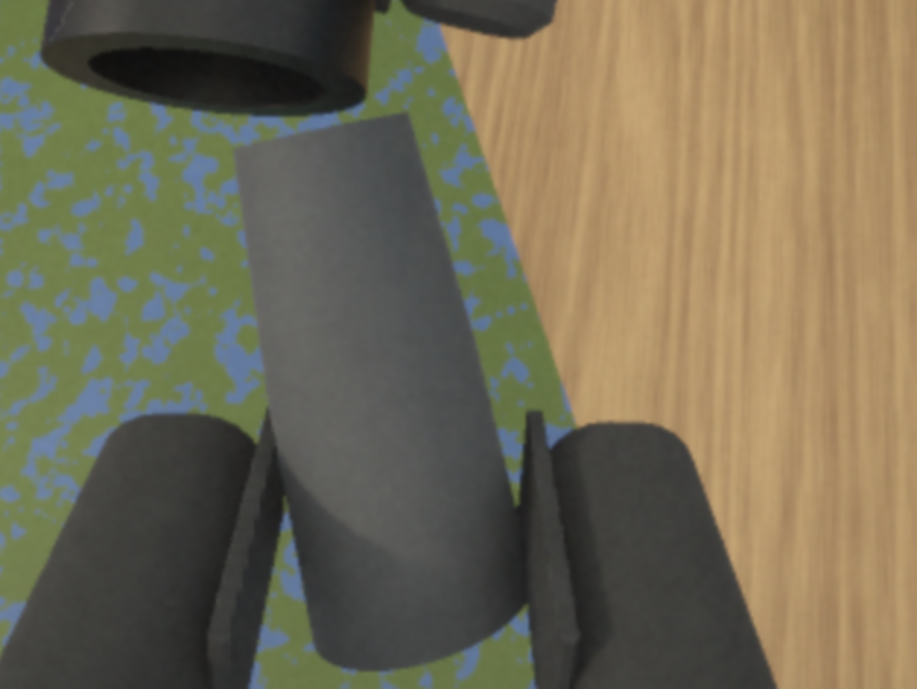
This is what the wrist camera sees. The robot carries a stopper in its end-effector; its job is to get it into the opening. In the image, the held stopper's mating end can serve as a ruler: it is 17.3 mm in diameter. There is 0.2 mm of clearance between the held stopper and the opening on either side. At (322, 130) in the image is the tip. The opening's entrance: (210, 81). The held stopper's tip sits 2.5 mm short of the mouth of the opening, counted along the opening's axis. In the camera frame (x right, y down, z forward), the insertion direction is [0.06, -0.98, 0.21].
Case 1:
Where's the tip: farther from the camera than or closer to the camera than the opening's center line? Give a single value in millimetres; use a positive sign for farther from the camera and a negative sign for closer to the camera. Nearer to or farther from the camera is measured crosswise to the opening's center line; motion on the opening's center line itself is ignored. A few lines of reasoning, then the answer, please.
Tip at (322, 130), opening at (210, 81)
Gap along the axis ≈ 2.5 mm
Pushed straight in, it lands at (325, 100)
Its miss has a component of 6.4 px farther from the camera
Scale that way ≈ 2.84 px/mm
Offset = 6.4 / 2.84 = 2.3 mm
So: 2.3
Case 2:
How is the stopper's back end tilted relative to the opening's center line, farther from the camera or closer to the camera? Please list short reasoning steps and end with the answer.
If it were straight, the stopper would be seen about 79° from end-on
It's seen about 88° from end-on
Its back end leans 88 - 79 = 9° farther from the camera, so its tip points closer to the camera
So: farther
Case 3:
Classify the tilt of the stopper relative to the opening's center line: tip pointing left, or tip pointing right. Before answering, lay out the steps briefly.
Tip at (322, 130)
30 mm back along its center line: (399, 489)
If it were straight, that would be at (283, 521)
The difference has a component of 119.1 px right
At about 12.82 px/mm, that's 119.1 / 12.82 = 9.3 mm
Its back end leans asin(9.3 / 30) = 18° that way, so its tip points left
So: left
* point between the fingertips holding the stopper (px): (404, 460)
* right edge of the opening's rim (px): (325, 94)
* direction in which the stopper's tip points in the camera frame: [-0.21, -0.98, -0.01]
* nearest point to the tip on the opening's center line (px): (206, 112)
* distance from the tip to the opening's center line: 9.3 mm
